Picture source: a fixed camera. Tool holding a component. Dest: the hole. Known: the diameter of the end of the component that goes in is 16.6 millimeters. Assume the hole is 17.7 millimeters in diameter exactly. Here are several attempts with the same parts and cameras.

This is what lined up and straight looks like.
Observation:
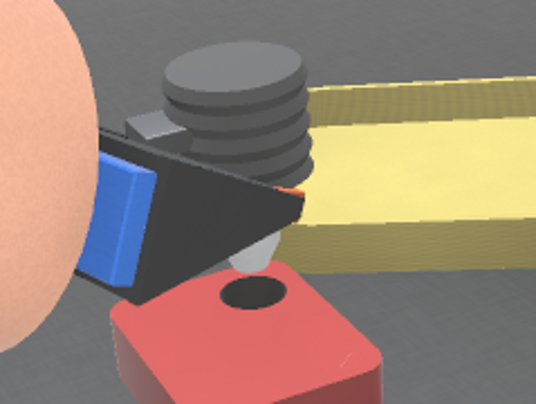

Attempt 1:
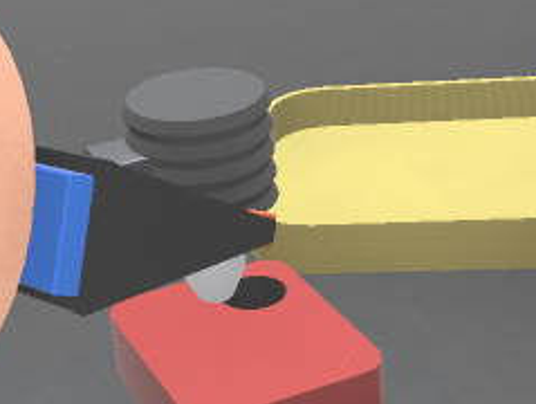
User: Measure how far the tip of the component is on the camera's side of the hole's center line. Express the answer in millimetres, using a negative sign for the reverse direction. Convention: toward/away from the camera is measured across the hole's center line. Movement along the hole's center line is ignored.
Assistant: 9.1

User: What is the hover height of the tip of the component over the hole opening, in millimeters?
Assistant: 5.8

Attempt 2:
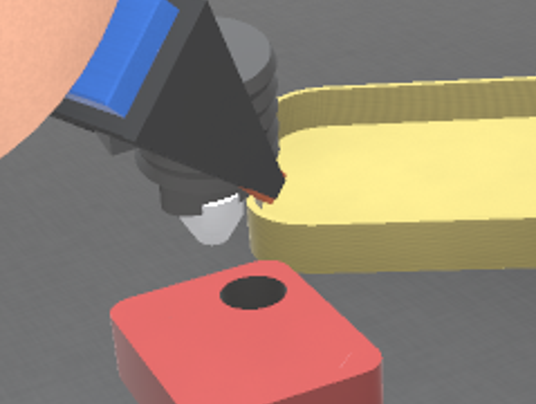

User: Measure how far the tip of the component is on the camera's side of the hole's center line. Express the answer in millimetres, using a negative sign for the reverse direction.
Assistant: -3.2

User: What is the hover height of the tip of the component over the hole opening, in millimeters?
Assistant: 16.5

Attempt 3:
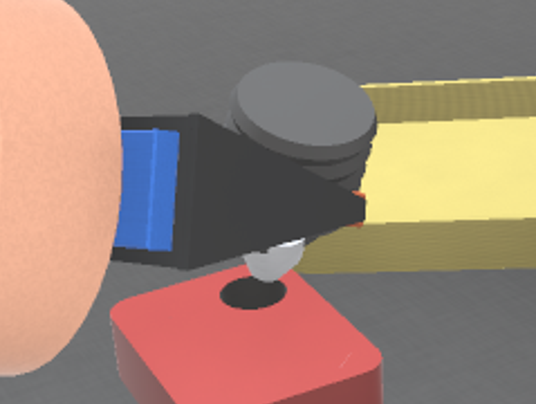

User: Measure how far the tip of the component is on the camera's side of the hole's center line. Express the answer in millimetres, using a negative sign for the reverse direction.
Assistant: -4.0

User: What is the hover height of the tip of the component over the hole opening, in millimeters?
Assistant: 4.2

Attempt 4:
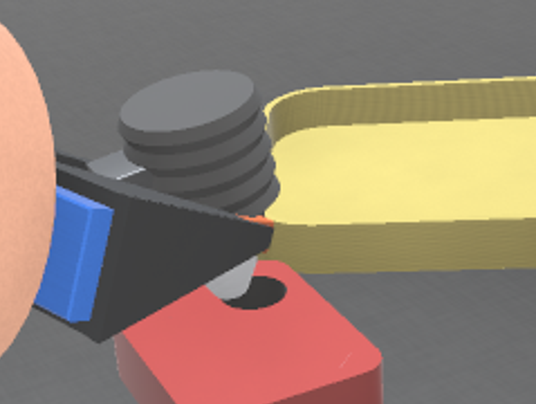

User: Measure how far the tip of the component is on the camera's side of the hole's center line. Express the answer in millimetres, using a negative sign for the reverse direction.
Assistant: 2.2

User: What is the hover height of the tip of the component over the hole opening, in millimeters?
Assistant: 2.6

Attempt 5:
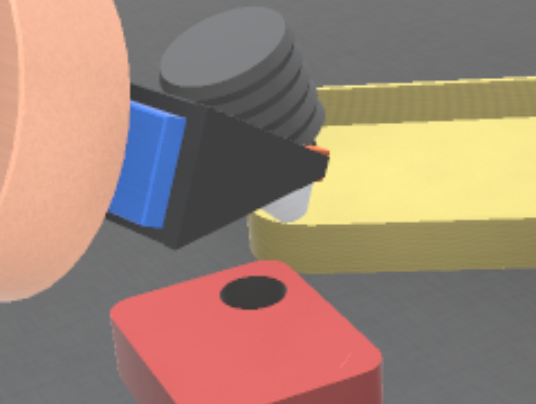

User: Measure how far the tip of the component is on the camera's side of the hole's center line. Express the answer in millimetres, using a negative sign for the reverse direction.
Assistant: -19.4

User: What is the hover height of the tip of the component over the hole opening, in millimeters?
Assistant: 12.8

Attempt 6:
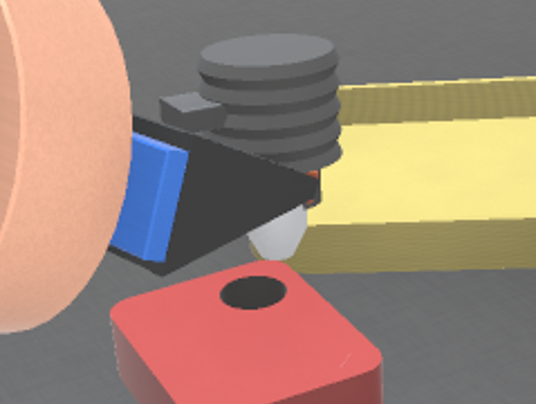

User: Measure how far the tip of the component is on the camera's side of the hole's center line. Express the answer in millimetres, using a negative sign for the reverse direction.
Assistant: -6.4

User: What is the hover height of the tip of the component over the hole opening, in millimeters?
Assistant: 7.3
